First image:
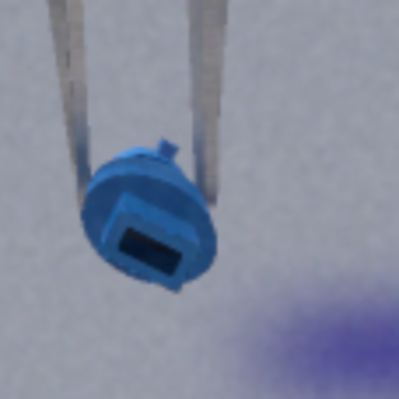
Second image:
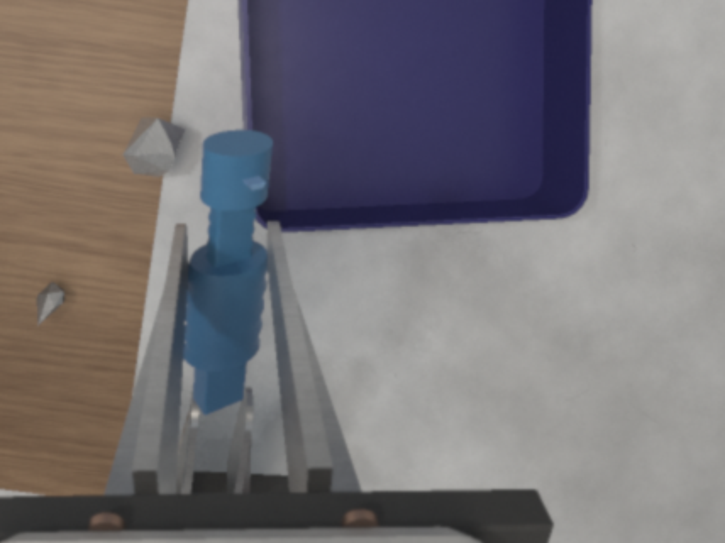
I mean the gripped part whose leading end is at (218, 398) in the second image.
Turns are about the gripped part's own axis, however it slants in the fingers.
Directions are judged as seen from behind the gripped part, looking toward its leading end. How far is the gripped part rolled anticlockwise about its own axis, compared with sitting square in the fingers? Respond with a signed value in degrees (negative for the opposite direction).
29
